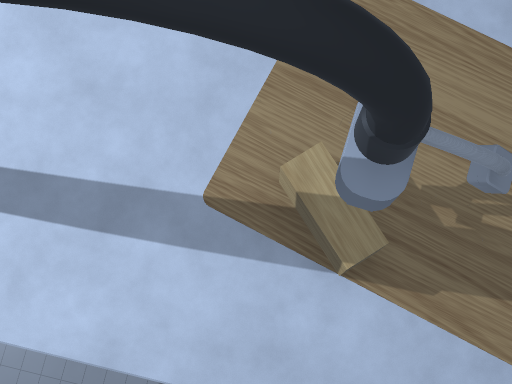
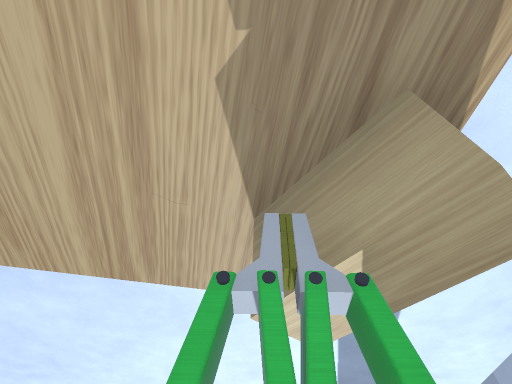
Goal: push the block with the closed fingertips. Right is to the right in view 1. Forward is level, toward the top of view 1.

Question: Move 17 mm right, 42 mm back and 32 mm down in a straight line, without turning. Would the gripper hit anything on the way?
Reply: Yes
